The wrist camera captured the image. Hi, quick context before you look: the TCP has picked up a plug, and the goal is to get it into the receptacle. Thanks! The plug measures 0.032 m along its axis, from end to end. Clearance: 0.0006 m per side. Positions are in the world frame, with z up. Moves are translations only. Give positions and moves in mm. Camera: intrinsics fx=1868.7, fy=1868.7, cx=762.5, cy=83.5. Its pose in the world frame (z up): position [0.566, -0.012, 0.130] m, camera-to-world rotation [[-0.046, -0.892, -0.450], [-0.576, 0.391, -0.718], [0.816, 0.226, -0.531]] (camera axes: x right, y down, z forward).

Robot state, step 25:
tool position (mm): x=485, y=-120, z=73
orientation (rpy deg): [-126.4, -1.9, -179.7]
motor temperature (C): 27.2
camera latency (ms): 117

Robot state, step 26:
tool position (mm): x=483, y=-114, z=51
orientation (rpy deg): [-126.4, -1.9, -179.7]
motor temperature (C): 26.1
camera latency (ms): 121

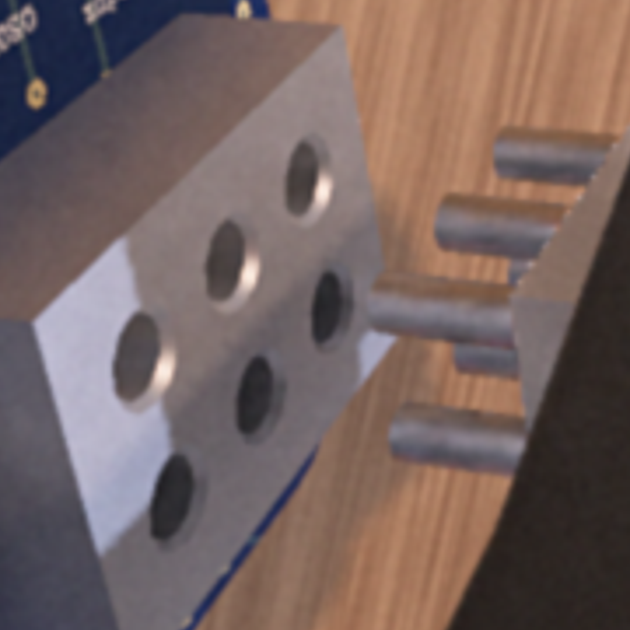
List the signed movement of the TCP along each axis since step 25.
x=-2, y=6, z=-22
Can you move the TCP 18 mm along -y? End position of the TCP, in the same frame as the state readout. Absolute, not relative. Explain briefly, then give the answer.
Now at x=483, y=-114, z=51
Move by x=0, y=-18, z=0
x: 483 + 0 = 483
y: -114 - 18 = -132
z: 51 + 0 = 51
Answer: x=483, y=-132, z=51
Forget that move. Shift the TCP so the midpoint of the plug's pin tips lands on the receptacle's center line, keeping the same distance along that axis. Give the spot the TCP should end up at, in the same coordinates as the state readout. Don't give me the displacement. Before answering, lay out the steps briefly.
Now at x=483, y=-114, z=51
Move by x=6, y=16, z=6
x: 483 + 6 = 489
y: -114 + 16 = -98
z: 51 + 6 = 57
Answer: x=489, y=-98, z=57
